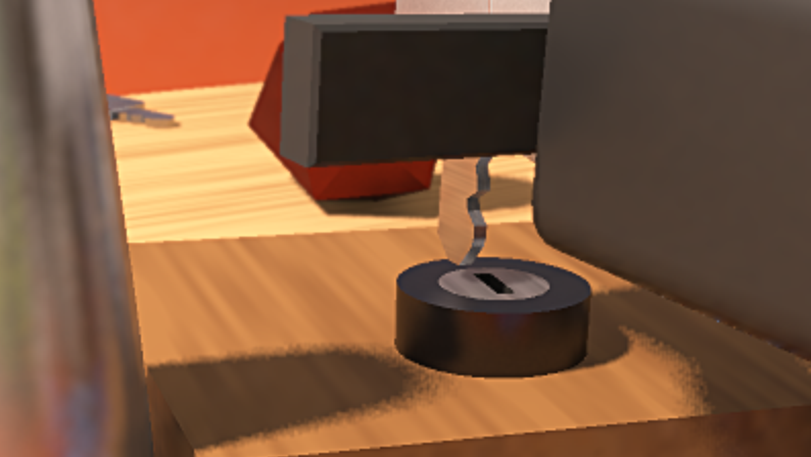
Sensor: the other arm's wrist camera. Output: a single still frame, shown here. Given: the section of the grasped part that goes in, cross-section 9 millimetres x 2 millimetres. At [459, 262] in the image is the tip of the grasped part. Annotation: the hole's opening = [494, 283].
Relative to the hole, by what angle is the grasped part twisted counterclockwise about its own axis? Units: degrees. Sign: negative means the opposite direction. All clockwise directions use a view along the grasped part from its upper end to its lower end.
12
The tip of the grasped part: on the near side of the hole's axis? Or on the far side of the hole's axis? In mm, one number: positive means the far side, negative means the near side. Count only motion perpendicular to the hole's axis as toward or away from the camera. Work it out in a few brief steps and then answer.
Lower end at [459, 262], hole at [494, 283]
Gap along the axis ≈ 2.6 mm
Pushed straight in, it lands at [459, 280]
Its miss has a component of 1.5 px to the far side
Scale that way ≈ 2.12 px/mm
Offset = 1.5 / 2.12 = 0.7 mm
Final answer: 0.7
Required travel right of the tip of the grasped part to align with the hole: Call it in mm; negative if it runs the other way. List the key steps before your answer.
Lower end at [459, 262], hole at [494, 283]
Gap along the axis ≈ 2.6 mm
Pushed straight in, it lands at [459, 280]
Its miss has a component of 35.1 px left
Scale that way ≈ 7.42 px/mm
Offset = 35.1 / 7.42 = 4.7 mm
Final answer: 4.7
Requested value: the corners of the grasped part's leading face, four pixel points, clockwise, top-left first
[448, 260], [460, 258], [471, 264], [458, 265]
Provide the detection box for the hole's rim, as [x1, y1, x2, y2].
[472, 273, 516, 294]
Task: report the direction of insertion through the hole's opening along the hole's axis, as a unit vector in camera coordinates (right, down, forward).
[-0.04, 0.92, 0.39]
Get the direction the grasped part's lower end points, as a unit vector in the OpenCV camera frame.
[-0.07, 0.92, 0.38]
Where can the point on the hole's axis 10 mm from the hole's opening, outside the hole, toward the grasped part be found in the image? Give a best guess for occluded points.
[497, 210]
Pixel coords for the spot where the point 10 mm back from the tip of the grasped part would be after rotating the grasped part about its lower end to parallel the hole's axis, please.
[462, 188]
